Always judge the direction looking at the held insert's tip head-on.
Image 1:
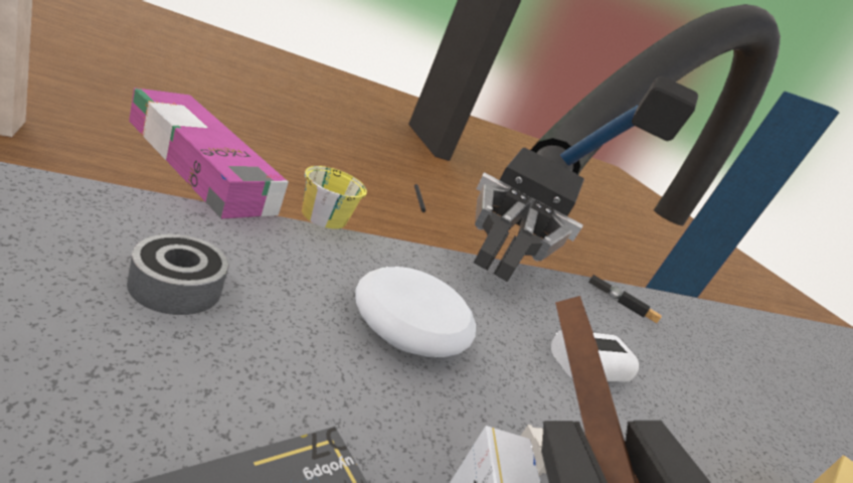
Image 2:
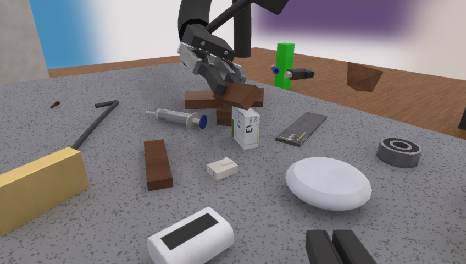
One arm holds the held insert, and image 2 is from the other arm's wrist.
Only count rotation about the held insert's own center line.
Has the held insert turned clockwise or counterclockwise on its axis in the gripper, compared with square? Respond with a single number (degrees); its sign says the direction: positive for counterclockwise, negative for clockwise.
-24
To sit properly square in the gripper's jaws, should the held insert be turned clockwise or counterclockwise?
Counterclockwise
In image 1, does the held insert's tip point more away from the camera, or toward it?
Away
